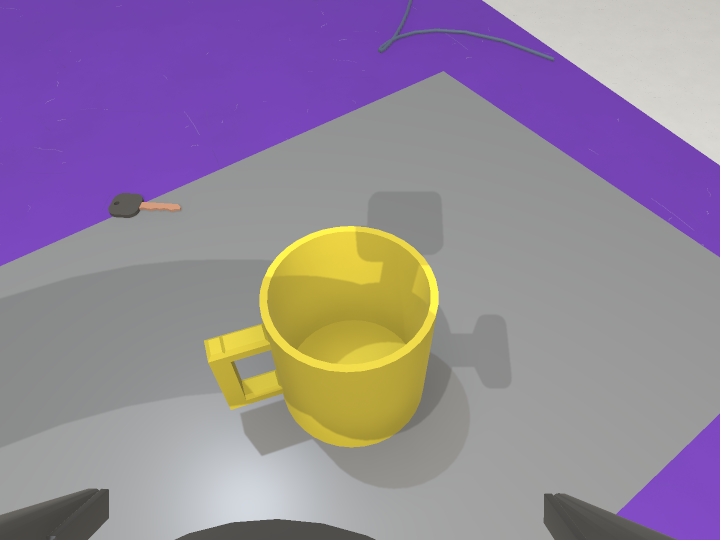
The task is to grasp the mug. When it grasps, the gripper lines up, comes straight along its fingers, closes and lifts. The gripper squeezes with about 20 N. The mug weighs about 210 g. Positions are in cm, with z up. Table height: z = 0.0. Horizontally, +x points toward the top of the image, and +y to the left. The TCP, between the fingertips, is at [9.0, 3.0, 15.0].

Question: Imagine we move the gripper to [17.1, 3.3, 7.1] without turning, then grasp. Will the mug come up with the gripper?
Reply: No.

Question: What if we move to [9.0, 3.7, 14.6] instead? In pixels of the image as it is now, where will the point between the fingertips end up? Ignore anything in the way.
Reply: [294, 511]

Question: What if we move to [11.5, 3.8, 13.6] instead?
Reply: [304, 426]

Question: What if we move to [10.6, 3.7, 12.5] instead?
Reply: [307, 471]

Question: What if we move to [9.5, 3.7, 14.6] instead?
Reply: [298, 488]

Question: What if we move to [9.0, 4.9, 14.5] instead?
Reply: [246, 511]
